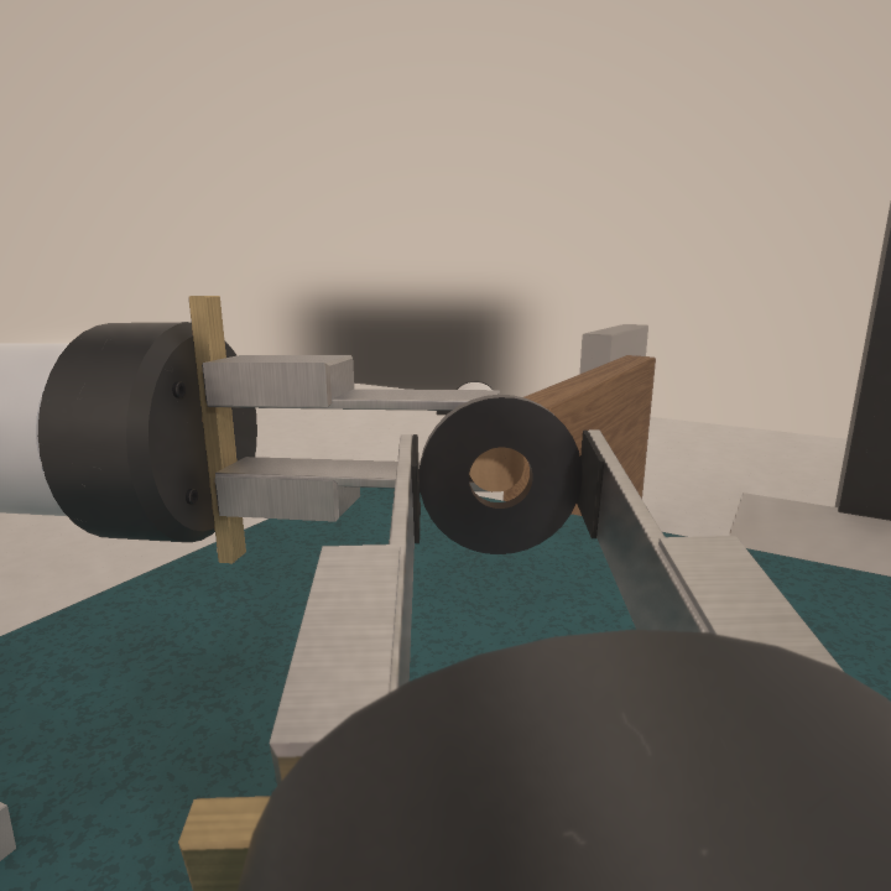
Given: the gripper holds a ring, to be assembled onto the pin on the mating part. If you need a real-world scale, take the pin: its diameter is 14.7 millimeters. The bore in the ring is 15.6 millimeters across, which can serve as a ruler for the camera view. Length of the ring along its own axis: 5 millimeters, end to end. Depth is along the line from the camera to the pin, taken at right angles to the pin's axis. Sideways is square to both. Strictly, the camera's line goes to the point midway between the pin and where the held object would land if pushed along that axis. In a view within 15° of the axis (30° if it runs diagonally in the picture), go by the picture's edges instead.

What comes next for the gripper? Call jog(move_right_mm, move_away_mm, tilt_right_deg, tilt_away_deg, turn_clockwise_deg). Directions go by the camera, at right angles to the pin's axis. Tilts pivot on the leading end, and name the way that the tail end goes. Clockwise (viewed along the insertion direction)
jog(0.1, -0.2, 0, 0, 0)
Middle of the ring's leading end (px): [498, 473]
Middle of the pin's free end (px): [496, 465]
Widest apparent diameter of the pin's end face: 56 px
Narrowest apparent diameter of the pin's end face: 54 px
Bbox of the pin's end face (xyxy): [468, 438, 524, 491]
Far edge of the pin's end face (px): [505, 490]
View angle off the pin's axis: 16.6°
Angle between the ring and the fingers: 11.2°
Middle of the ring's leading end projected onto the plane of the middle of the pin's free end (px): [496, 466]
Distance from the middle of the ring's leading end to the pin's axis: 0.3 mm
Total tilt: 0.2°
